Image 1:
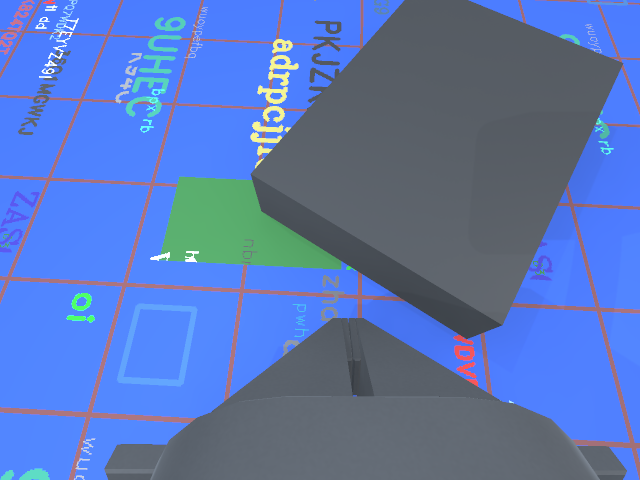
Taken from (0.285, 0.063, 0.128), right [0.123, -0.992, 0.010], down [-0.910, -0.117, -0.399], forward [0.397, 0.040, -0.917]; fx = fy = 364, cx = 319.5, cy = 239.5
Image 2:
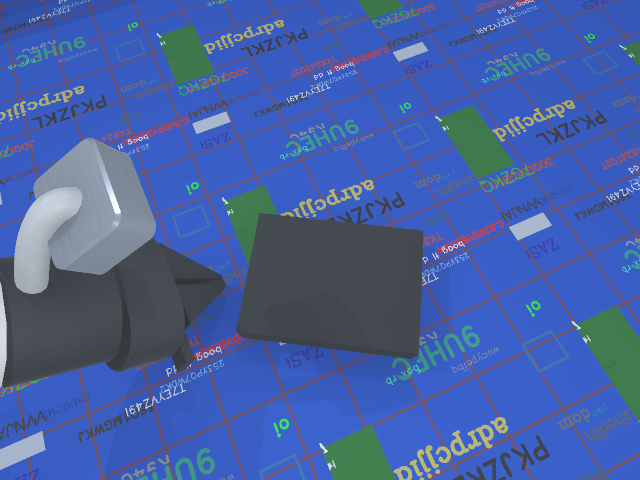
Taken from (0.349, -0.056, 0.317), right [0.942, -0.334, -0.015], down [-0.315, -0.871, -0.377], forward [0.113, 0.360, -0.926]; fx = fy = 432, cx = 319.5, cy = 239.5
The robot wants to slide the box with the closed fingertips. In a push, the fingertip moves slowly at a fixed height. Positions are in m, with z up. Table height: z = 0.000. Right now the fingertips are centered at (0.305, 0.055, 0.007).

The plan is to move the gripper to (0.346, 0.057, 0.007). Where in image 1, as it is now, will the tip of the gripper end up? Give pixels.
(351, 222)

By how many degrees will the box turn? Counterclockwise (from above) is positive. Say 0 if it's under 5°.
-8
